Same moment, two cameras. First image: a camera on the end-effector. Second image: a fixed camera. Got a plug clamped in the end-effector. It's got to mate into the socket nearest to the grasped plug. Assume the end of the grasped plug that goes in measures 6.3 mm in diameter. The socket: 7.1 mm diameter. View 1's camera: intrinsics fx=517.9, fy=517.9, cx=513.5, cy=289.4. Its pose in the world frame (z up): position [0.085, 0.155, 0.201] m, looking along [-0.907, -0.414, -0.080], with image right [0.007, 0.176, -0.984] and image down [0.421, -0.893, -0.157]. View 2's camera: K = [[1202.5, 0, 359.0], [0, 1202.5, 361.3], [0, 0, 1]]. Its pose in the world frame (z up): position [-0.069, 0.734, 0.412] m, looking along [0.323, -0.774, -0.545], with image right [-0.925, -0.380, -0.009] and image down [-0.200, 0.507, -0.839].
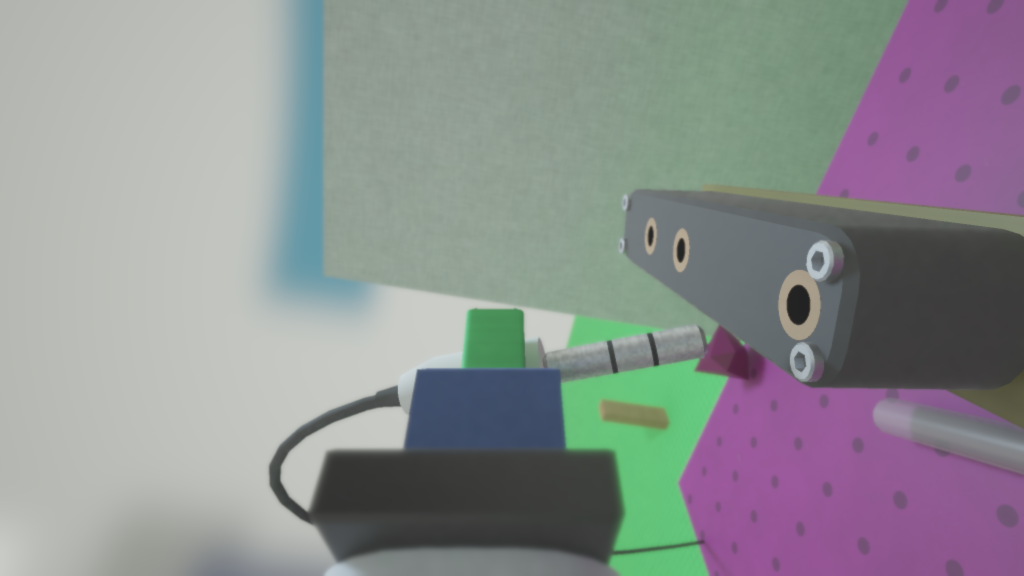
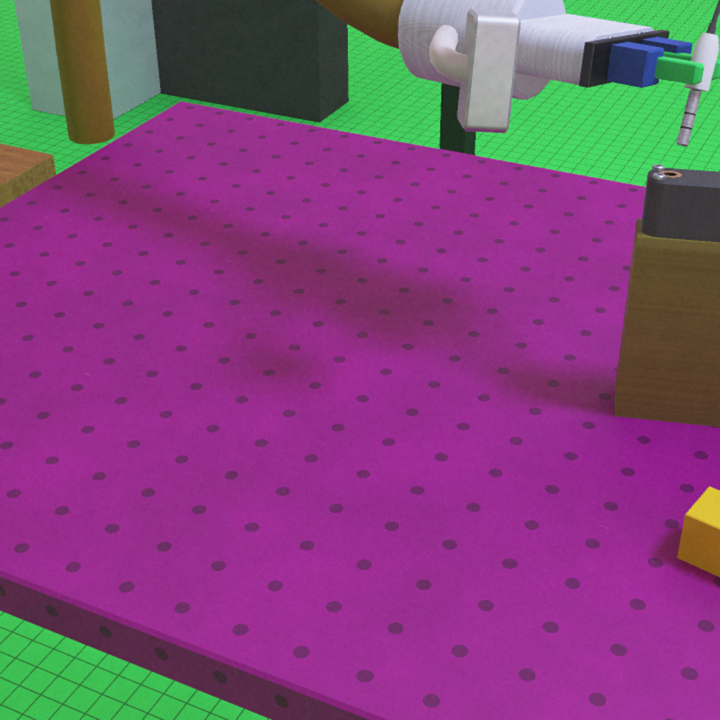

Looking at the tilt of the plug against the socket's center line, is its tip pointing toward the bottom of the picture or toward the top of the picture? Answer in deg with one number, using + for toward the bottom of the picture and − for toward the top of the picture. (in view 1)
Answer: -12.2
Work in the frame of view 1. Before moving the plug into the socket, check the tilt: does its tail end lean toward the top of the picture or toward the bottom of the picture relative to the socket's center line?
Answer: down
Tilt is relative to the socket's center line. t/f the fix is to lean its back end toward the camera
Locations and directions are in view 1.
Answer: true
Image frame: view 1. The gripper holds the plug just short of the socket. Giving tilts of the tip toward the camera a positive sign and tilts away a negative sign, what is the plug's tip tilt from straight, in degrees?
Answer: +12.4°
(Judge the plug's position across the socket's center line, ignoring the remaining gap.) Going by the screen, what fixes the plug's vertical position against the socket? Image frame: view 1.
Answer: Bring it higher
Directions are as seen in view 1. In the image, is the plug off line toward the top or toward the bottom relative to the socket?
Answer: Toward the bottom
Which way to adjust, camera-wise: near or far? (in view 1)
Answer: Near.
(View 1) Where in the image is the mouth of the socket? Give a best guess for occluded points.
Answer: [798, 304]
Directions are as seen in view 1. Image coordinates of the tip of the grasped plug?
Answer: [704, 340]
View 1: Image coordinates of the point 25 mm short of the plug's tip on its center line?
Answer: [570, 364]
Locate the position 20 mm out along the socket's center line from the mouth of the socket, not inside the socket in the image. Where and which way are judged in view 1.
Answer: [684, 302]
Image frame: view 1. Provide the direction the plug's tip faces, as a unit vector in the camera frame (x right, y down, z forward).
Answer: [0.97, -0.20, -0.15]
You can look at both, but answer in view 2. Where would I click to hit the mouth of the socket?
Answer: [670, 174]
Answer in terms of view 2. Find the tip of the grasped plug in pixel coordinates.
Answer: [681, 145]
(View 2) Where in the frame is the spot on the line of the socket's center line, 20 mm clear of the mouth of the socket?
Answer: [675, 137]
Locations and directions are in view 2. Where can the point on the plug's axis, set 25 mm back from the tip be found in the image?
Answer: [693, 98]
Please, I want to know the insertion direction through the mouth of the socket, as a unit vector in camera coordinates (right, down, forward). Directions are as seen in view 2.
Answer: [-0.02, 0.91, 0.42]
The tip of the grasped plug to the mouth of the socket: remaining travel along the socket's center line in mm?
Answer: 14 mm
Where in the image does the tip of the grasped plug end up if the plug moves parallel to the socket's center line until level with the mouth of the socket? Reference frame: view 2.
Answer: [678, 170]
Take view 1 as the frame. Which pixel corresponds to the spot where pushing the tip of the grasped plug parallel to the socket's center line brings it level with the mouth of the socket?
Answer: [776, 341]
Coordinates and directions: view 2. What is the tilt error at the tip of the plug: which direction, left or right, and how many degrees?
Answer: Left, 6.8°
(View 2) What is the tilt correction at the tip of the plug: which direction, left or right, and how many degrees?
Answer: Right, 6.8°
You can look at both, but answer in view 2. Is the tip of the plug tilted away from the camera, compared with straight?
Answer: No
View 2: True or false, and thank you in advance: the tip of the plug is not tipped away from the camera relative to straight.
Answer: True
